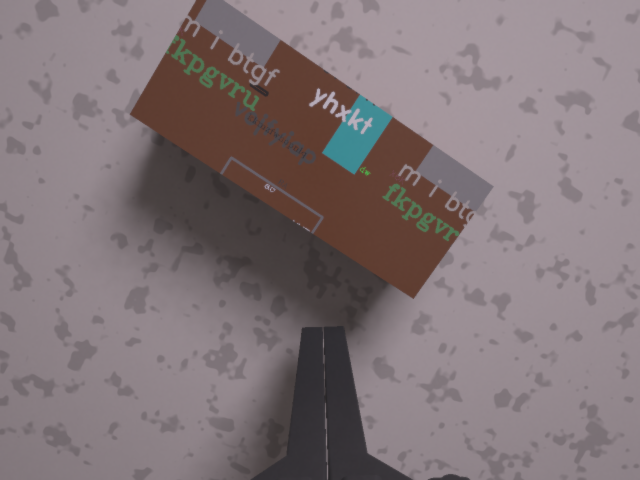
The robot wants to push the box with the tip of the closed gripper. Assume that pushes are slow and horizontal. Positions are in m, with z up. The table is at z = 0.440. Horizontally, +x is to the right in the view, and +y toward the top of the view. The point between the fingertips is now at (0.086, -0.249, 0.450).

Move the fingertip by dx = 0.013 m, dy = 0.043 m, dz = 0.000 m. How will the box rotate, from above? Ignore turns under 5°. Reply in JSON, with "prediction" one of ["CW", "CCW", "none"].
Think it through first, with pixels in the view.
The push goes from (323, 354) to (375, 193).
In the view, it goes mostly up.
The center of mass is at (314, 150).
The push's line passes right of the center of mass.
Pushing up, right of the center of mass, turns it counterclockwise.
Answer: {"prediction": "CCW"}
